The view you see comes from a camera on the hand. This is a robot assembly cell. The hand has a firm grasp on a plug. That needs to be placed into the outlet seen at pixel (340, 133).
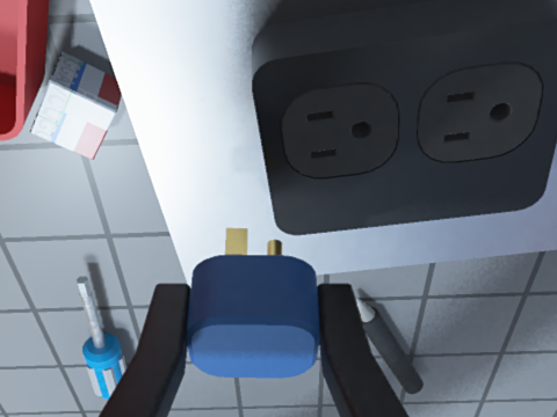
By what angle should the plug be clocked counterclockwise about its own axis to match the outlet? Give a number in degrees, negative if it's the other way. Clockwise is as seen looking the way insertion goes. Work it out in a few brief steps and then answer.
Across its leading end, its midline runs from [227, 242] to [282, 243]
Matched to the outlet, that would run from [227, 245] to [282, 240]
So it's rolled about 9° clockwise
Answer: 9

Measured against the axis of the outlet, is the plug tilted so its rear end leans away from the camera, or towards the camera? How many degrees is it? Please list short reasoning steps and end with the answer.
Leading end at [254, 243]
30 mm back along its center line: [253, 328]
If it were straight, that would be at [255, 321]
The difference has a component of 7.5 px away from the camera
At about 2.38 px/mm, that's 7.5 / 2.38 = 3.2 mm
Its rear end leans asin(3.2 / 30) = 6° that way, so its leading end points towards the camera
Answer: away, 6°

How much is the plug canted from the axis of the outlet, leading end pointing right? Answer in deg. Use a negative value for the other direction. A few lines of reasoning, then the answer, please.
Leading end at [254, 243]
30 mm back along its center line: [253, 328]
If it were straight, that would be at [255, 321]
The difference has a component of 2.9 px left
At about 3.75 px/mm, that's 2.9 / 3.75 = 0.8 mm
Its rear end leans asin(0.8 / 30) = 2° that way, so its leading end points right
Answer: 2

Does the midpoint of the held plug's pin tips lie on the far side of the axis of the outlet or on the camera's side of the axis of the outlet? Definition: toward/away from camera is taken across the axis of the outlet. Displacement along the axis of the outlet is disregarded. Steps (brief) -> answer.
Leading end at [254, 243], outlet at [340, 133]
Gap along the axis ≈ 15.5 mm
Pushed straight in, it lands at [254, 208]
Its miss has a component of 67.1 px away from the camera
Scale that way ≈ 2.7 px/mm
Offset = 67.1 / 2.7 = 24.9 mm
Answer: far side
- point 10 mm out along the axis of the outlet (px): [343, 155]
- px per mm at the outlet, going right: 3.6
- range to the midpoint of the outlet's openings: 18.3 cm
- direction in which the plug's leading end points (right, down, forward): [0.02, -0.80, 0.60]
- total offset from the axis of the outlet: 36.4 mm
